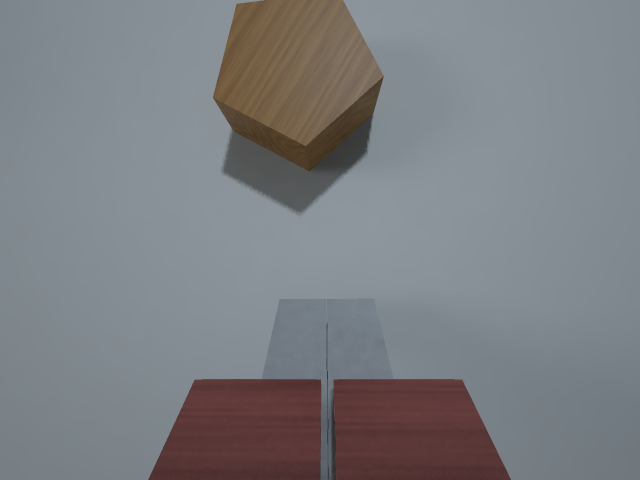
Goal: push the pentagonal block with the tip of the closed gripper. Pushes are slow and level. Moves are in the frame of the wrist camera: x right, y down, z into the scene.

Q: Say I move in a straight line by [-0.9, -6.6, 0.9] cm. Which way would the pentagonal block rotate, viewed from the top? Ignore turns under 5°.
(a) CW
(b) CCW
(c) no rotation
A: c

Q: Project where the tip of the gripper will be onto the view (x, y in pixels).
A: [295, 93]

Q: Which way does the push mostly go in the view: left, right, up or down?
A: up

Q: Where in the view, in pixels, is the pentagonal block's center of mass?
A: [298, 83]

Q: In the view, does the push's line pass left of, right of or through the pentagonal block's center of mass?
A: Through it

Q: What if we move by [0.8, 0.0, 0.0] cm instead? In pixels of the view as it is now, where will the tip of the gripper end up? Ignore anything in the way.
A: [354, 312]

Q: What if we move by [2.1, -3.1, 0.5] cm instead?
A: [395, 204]
